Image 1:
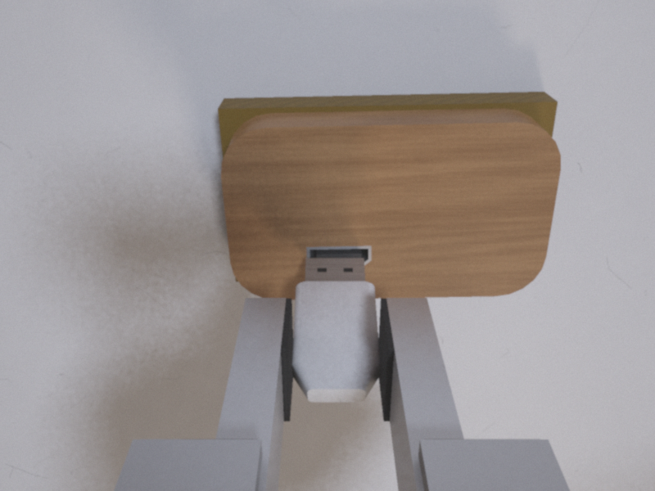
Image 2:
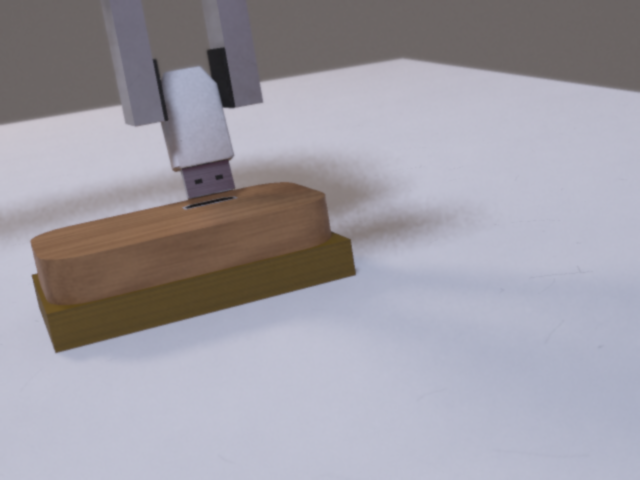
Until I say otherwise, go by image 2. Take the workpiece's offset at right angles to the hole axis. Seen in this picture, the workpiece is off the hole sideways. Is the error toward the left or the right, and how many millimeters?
Toward the right, 1 mm
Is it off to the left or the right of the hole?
right
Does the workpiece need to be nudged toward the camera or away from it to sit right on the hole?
Toward it
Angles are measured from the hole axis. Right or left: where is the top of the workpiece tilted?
left
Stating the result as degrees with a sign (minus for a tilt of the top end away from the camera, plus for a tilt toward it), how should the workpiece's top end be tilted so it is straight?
+15°
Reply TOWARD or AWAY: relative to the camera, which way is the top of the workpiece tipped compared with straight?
AWAY
